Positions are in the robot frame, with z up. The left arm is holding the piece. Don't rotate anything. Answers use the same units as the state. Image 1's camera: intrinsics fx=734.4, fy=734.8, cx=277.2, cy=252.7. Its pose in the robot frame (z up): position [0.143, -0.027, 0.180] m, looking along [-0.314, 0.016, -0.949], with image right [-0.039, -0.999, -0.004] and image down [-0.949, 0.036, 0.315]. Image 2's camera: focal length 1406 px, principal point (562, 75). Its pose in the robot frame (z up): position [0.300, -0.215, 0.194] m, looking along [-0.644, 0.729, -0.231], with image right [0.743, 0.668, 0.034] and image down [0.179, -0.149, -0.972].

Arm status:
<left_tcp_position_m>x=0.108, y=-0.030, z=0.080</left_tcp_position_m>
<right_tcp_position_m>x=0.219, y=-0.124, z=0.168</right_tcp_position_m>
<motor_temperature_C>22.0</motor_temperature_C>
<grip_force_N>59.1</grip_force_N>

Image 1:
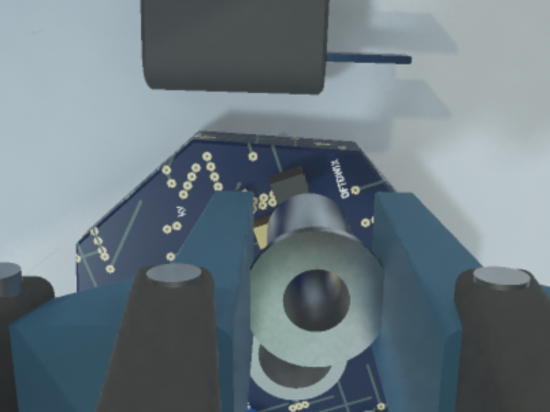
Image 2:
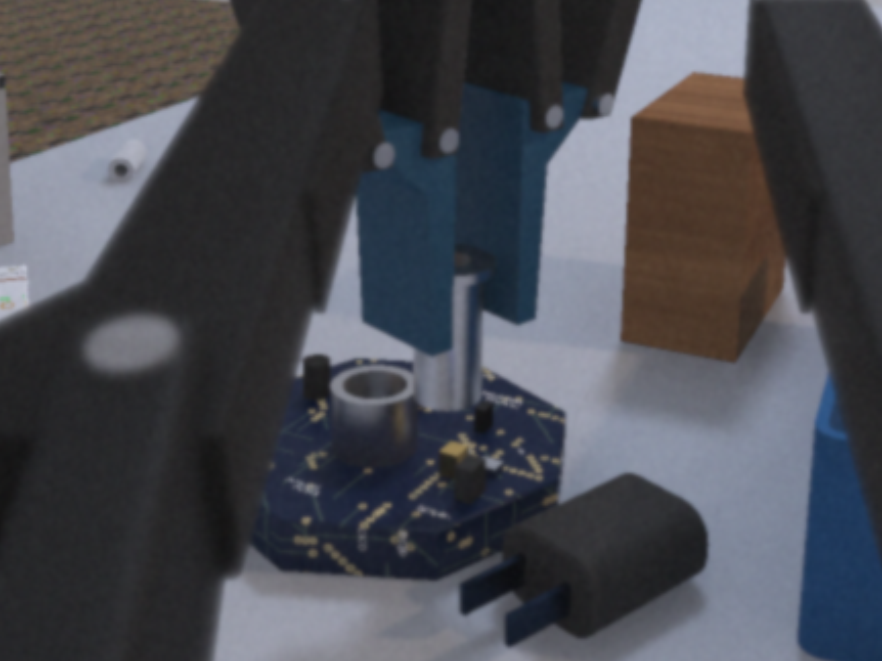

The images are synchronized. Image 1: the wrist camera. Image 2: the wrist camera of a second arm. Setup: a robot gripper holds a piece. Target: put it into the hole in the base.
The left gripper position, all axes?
x=0.108, y=-0.030, z=0.080
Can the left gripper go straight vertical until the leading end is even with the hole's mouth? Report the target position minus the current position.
x=0.000, y=0.000, z=-0.007
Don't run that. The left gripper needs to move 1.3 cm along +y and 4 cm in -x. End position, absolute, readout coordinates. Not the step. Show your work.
Now at x=0.108, y=-0.030, z=0.080
Move by x=-0.040, y=0.013, z=0.000
x: 0.108 - 0.040 = 0.068
y: -0.030 + 0.013 = -0.017
z: 0.080 + 0.000 = 0.080
Final answer: x=0.068, y=-0.017, z=0.080
